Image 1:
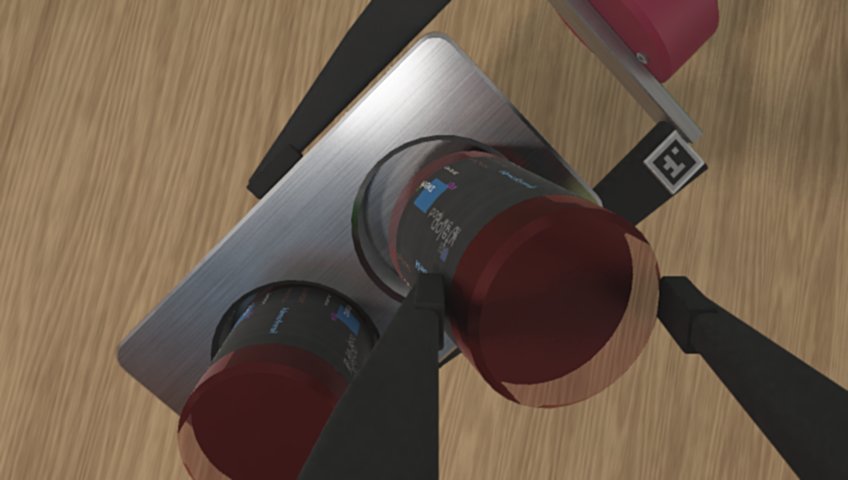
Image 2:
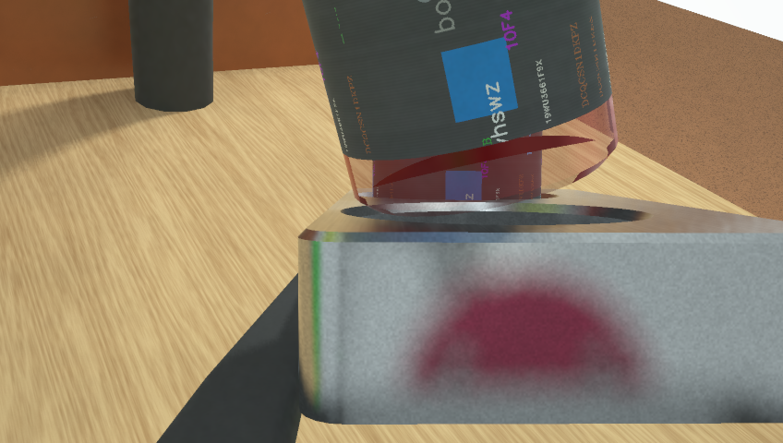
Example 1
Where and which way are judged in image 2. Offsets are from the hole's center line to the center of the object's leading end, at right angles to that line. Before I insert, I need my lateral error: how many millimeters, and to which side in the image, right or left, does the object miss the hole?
1.8 mm, left
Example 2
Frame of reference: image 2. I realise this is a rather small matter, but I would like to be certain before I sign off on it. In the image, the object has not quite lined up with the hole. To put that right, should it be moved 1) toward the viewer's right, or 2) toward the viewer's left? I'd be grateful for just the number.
1
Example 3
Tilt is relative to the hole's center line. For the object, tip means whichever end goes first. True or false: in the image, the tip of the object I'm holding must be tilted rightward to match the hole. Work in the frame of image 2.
False
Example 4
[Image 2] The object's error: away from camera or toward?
Toward the camera.
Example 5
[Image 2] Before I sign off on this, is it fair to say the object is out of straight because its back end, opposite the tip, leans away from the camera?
No
